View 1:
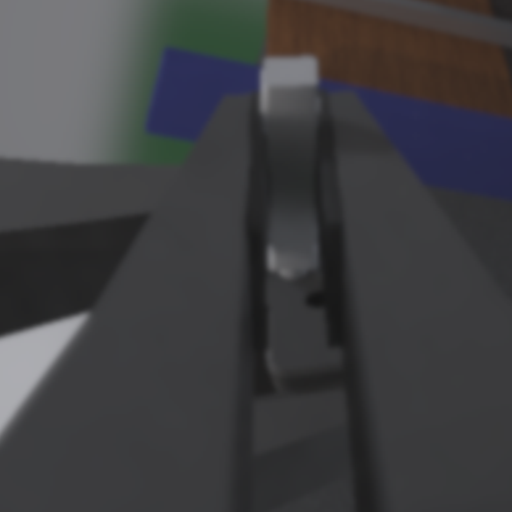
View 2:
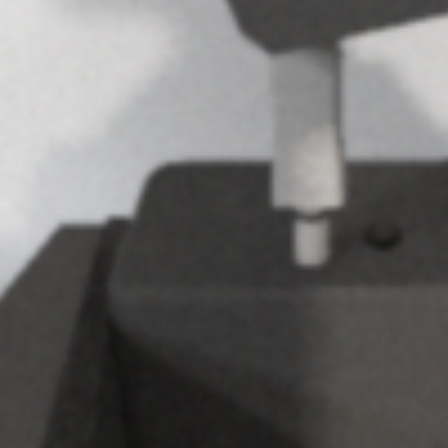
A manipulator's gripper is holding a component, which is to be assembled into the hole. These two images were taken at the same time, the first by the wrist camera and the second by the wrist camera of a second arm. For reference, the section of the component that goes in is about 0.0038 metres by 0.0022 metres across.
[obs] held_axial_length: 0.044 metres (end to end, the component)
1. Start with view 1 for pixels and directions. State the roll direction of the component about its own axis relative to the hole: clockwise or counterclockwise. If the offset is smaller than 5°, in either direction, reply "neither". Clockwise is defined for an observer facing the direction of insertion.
neither

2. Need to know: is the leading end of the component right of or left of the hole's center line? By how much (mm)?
Left, 2.7 mm

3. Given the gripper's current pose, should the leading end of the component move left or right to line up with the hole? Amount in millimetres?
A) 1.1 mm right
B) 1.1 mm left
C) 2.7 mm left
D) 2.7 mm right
D

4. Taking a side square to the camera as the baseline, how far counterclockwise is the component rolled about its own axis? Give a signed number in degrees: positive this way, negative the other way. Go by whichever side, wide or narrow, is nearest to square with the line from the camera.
1

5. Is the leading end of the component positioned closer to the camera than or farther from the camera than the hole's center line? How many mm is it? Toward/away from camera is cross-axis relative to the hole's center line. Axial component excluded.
Farther, 5.3 mm

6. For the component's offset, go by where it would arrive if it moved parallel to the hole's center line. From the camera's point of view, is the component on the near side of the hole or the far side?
The far side.

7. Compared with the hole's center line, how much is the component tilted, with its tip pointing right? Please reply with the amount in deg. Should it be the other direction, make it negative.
-7

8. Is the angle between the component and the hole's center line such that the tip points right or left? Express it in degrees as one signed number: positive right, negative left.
-7
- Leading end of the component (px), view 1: [293, 272]
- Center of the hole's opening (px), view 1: [319, 299]
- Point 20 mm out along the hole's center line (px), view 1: [301, 224]
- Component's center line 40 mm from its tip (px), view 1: [290, 93]
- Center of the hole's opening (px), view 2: [383, 236]
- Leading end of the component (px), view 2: [312, 255]
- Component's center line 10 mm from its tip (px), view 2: [308, 112]
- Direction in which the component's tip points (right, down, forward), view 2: [0.01, 0.95, 0.32]
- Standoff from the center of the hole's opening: 0.3 mm
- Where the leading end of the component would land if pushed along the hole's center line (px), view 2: [312, 260]
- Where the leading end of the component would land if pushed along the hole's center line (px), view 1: [293, 273]

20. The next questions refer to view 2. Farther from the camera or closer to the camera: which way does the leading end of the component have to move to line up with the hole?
Farther

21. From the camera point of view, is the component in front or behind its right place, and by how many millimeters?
In front, 3.3 mm
